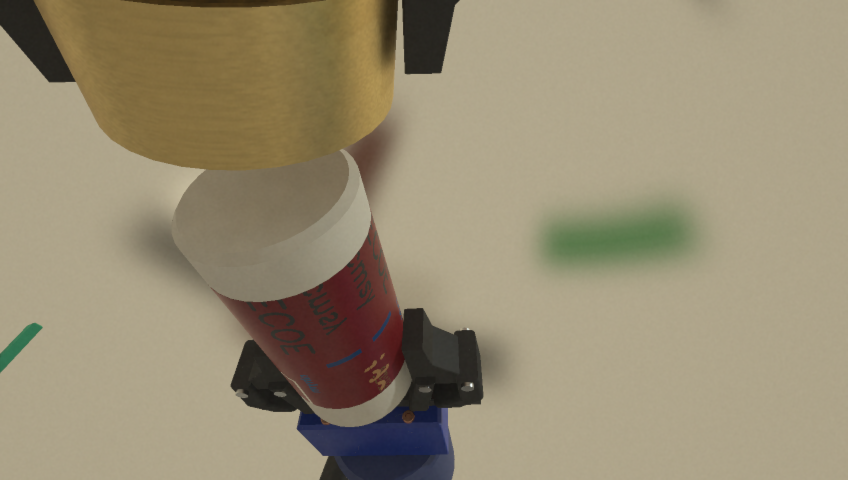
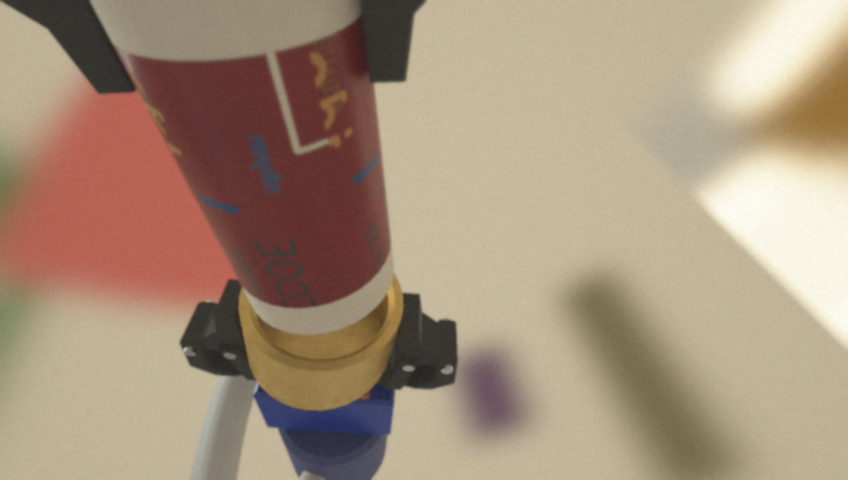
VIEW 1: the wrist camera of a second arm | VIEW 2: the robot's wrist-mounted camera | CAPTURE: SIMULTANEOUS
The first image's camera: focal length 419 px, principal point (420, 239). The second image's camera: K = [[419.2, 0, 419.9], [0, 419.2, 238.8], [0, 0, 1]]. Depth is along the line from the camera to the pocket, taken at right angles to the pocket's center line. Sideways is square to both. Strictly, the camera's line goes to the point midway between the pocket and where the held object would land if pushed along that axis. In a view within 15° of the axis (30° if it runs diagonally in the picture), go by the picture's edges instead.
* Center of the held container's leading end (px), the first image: (263, 187)
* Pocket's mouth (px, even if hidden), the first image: (255, 86)
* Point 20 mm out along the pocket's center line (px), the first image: (271, 165)
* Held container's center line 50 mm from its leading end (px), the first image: (327, 308)
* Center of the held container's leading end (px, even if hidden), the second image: (323, 276)
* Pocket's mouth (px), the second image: (324, 296)
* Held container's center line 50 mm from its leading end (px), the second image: (281, 133)
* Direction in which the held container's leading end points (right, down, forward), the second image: [0.03, 0.70, 0.71]
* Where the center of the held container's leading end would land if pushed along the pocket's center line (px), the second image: (321, 313)
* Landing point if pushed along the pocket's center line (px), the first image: (245, 103)

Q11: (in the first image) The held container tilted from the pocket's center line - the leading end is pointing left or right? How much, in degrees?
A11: Left, 12 deg

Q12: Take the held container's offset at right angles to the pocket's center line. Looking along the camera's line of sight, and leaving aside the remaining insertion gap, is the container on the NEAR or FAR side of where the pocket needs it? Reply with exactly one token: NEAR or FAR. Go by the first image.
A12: NEAR
